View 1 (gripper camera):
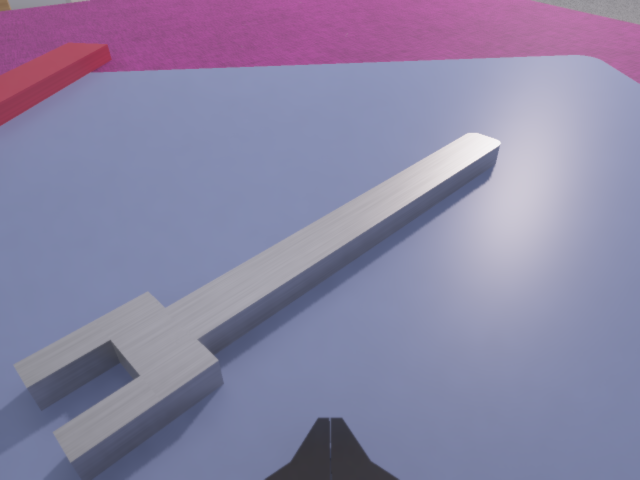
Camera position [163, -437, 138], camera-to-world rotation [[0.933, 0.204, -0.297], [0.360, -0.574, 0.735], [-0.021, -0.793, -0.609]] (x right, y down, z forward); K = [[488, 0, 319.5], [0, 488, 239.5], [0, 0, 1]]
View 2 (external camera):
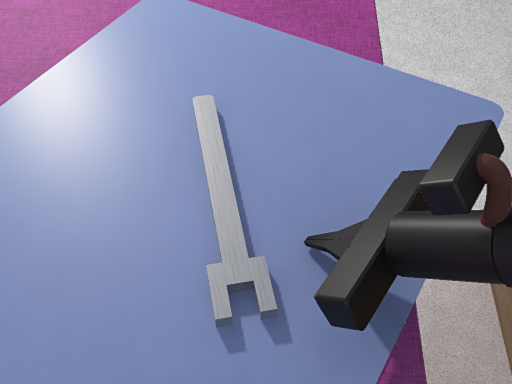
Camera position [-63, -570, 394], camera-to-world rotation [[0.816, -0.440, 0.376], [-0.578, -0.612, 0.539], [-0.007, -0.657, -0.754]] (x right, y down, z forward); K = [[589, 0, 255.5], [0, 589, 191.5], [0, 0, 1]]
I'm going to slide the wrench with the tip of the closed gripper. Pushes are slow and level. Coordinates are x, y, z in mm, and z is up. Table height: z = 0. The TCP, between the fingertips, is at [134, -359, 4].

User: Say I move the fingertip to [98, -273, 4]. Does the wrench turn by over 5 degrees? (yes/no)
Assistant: no

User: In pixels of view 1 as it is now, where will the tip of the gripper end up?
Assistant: [322, 237]
